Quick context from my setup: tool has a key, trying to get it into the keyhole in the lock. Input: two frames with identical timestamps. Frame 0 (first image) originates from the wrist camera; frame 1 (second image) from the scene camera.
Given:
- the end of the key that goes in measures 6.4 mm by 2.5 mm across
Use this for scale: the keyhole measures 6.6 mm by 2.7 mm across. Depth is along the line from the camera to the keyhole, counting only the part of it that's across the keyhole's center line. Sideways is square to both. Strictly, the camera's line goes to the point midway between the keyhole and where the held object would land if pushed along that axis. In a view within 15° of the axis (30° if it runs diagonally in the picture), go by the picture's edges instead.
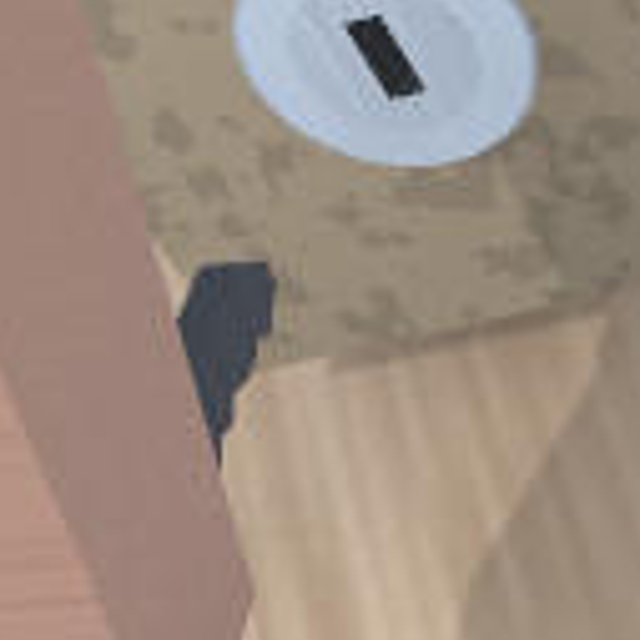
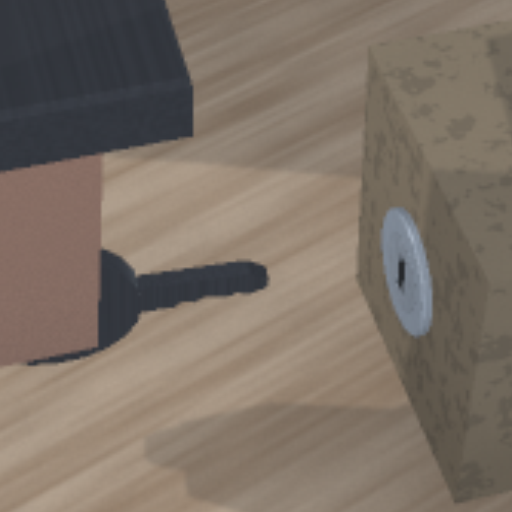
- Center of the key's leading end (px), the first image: (251, 273)
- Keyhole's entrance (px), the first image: (385, 57)
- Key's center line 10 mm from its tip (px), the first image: (205, 383)
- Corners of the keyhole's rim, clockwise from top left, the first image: (342, 23), (379, 14), (427, 91), (390, 99)
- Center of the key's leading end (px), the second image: (266, 276)
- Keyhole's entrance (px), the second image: (401, 273)
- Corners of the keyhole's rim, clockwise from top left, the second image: (400, 251), (405, 263), (403, 295), (397, 282)
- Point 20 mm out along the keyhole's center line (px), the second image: (273, 300)
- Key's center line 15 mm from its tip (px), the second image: (167, 290)
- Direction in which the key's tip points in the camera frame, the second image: [0.97, -0.17, 0.19]
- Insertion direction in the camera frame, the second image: [0.96, -0.23, 0.17]
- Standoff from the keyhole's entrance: 19.6 mm
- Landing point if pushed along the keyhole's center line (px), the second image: (390, 251)
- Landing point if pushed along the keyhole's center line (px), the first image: (316, 75)

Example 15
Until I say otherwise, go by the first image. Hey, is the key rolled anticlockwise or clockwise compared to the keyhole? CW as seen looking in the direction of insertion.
Clockwise

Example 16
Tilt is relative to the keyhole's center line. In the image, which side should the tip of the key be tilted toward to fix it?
Left

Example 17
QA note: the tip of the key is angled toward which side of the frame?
Right

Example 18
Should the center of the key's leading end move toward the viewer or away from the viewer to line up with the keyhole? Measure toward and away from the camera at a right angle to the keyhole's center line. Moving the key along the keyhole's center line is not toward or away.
Toward

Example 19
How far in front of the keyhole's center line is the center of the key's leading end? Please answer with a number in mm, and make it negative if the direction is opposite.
-3.3

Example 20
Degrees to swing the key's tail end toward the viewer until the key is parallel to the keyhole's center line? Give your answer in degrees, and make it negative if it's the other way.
-1
